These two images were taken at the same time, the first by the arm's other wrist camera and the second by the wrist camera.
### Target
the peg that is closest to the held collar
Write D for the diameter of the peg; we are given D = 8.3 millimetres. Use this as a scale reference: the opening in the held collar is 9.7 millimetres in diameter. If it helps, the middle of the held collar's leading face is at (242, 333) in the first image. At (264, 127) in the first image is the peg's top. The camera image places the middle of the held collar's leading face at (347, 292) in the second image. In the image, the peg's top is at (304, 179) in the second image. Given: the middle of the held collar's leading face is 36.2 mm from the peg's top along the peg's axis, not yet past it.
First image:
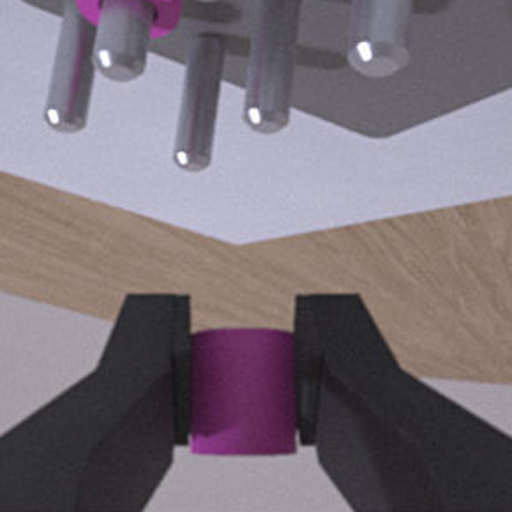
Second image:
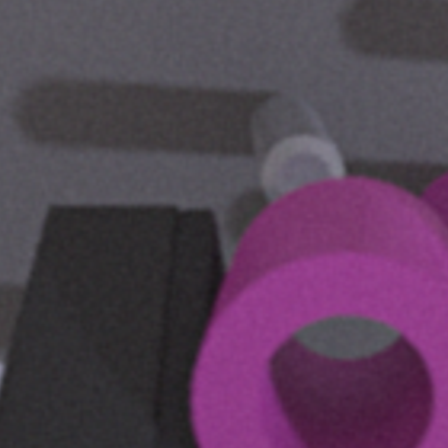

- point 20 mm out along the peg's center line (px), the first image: (252, 237)
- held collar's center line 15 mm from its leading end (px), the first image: (243, 428)
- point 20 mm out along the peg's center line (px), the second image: (324, 231)
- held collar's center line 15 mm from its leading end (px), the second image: (346, 375)
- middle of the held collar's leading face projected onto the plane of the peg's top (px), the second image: (304, 178)
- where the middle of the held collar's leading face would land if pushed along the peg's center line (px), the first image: (264, 127)
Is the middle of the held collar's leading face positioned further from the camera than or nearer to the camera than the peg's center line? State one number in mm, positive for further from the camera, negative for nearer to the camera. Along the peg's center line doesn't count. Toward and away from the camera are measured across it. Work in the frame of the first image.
0.0
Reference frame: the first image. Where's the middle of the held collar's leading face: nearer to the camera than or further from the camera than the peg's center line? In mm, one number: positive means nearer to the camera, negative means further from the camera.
0.0
